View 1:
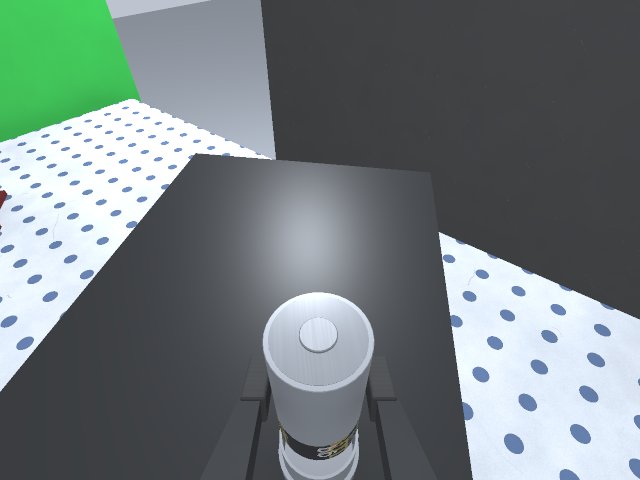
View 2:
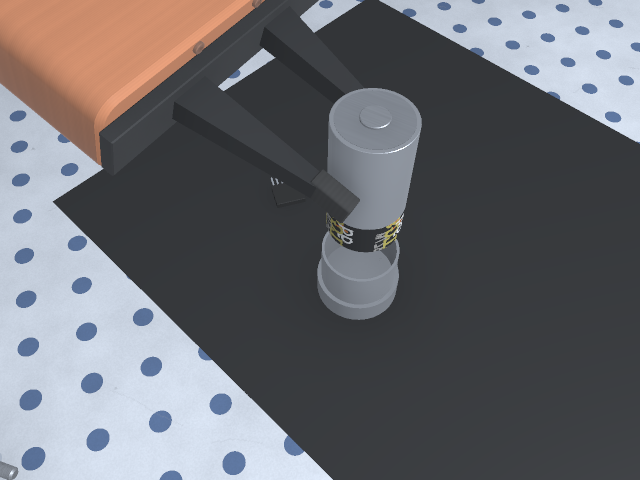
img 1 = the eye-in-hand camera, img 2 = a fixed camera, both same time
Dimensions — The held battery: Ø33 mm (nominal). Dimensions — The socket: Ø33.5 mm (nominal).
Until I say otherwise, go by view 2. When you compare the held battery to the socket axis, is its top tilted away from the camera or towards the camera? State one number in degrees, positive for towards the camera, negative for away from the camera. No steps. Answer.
0.1
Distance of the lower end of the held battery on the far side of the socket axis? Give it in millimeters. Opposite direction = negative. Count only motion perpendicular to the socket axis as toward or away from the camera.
-0.1
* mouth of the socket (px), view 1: x=318, y=432
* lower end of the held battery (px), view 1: x=318, y=415
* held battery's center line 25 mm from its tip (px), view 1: x=318, y=388
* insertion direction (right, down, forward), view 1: [0.00, 0.73, 0.69]
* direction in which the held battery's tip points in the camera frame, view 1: [0.00, 0.73, 0.68]
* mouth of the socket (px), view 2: x=360, y=248
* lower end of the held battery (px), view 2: x=363, y=221
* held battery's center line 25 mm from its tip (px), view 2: x=367, y=184
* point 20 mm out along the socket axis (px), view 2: x=363, y=222
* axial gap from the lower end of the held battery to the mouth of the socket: 20.9 mm
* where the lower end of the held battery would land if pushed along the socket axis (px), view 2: x=360, y=248
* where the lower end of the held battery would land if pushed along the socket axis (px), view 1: x=318, y=432
